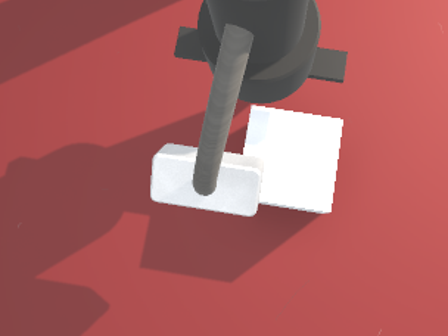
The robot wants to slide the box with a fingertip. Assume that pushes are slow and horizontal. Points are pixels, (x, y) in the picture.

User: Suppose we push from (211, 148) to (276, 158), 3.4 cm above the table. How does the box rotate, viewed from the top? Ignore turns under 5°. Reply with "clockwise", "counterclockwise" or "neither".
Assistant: neither

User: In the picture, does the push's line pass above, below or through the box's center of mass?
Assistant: Through it

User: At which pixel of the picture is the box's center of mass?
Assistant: (288, 162)

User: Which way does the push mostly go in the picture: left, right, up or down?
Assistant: right
